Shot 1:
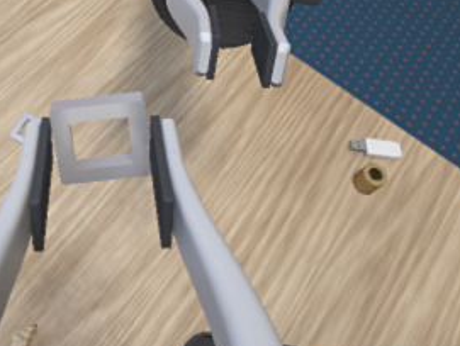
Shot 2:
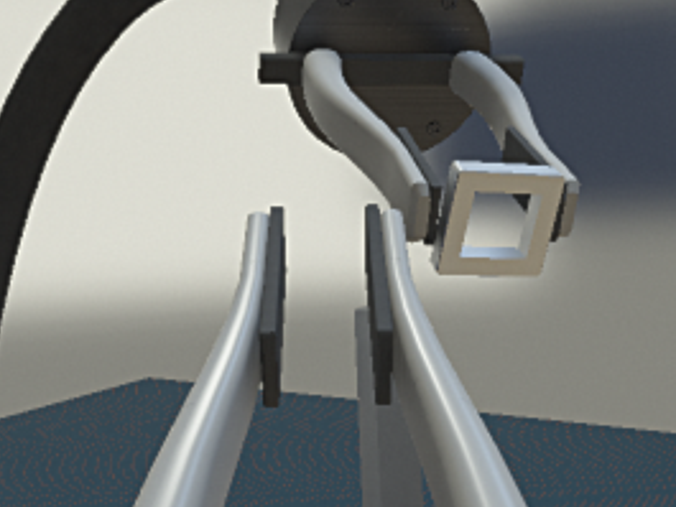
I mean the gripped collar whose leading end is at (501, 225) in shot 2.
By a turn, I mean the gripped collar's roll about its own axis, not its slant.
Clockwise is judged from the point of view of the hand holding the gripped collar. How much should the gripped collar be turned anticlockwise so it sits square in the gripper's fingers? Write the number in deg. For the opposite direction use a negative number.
-5
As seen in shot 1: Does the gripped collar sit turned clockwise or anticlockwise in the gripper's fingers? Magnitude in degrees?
Anticlockwise, 5°
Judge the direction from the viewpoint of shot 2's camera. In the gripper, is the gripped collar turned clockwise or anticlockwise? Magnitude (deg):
Clockwise, 5°
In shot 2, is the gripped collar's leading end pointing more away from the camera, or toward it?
Toward
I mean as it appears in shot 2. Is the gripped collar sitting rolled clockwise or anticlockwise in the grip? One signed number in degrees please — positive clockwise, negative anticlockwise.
5
